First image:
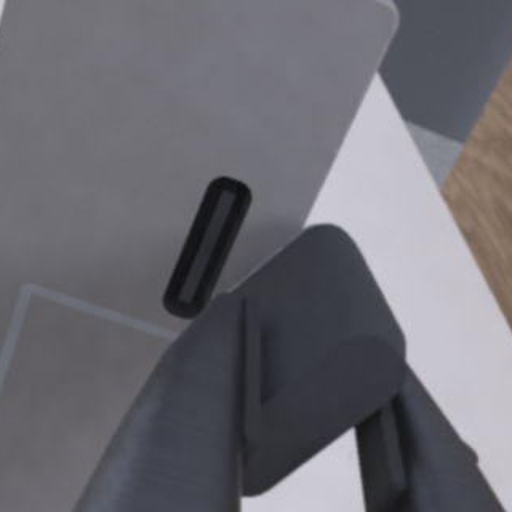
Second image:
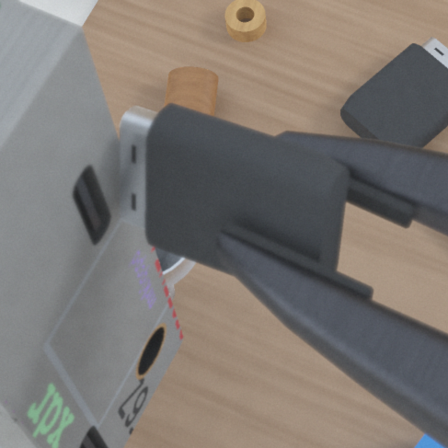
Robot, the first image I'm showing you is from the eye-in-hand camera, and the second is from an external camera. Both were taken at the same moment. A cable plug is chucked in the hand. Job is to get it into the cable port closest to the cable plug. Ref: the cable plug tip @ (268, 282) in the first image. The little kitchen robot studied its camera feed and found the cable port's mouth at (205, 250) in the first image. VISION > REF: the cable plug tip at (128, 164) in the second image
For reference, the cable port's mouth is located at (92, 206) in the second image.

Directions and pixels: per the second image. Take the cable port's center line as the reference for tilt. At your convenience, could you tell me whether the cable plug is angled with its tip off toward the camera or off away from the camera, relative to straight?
Away
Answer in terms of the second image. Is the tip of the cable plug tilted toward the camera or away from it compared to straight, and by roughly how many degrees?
Away from the camera, 5°
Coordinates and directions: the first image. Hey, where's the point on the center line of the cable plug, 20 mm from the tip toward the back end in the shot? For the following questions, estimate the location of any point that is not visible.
(282, 335)
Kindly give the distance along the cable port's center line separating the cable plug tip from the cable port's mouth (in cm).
0.2 cm
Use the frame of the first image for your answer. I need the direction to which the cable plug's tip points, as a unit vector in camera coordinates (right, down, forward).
[-0.10, -0.46, 0.88]
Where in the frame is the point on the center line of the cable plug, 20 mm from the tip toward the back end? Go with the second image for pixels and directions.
(219, 196)
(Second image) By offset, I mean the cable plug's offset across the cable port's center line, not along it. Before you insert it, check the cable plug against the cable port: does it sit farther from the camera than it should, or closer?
Farther
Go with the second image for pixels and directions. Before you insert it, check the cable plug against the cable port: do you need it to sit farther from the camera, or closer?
Closer
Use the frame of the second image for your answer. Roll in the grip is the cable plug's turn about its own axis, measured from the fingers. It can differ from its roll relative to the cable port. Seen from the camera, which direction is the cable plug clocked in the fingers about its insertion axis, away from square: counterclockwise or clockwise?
clockwise
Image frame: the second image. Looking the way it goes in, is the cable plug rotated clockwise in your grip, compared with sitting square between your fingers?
Yes
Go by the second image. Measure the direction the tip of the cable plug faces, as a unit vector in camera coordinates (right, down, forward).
[-0.89, -0.32, 0.32]
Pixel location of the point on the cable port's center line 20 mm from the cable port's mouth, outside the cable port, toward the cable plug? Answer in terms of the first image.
(202, 311)
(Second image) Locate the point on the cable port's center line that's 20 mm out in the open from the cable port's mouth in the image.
(184, 247)
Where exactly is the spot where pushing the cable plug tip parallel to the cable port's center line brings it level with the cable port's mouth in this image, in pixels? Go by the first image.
(268, 278)
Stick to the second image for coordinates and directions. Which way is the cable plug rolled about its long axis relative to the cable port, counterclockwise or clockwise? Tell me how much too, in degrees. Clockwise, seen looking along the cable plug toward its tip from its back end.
Clockwise, 28 degrees
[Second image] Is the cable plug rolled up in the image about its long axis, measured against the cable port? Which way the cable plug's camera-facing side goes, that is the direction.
Yes
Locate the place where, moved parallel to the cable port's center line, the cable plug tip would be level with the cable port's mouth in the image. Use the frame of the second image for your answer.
(121, 161)
